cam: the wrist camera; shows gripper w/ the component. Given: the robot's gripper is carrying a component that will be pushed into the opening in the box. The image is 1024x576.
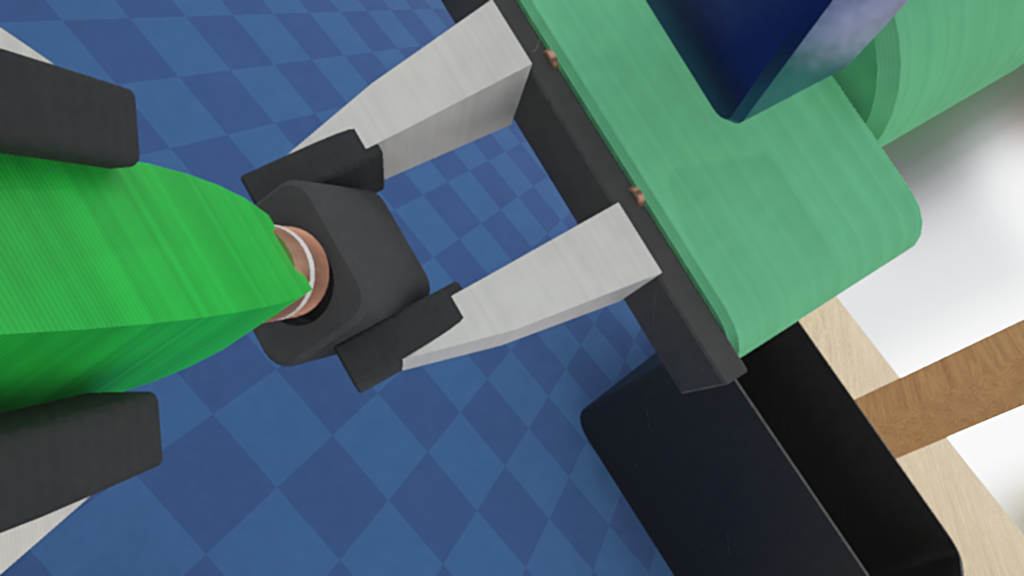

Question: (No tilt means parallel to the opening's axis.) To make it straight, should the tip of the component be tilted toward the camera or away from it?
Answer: The tip should be tilted 8° toward the camera.

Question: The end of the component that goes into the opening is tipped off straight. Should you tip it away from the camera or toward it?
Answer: toward

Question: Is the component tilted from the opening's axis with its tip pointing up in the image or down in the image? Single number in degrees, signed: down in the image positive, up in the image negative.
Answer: 0

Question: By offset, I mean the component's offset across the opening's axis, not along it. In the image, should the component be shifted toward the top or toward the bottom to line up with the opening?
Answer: Toward the bottom

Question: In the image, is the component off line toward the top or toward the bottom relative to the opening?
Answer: Toward the top

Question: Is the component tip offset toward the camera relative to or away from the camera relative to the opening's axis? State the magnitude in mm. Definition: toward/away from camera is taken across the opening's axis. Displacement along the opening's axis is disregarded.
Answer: Toward, 0.7 mm

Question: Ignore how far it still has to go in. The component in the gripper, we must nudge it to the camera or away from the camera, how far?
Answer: Away from the camera, 0.7 mm.

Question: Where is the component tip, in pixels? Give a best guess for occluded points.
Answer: (288, 271)

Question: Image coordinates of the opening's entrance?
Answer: (294, 281)

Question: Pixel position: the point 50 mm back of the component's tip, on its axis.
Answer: (47, 285)

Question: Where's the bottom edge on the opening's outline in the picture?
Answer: (298, 325)

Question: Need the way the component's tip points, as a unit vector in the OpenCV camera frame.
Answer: [0.18, -0.05, 0.98]

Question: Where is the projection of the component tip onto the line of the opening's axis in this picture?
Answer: (286, 281)
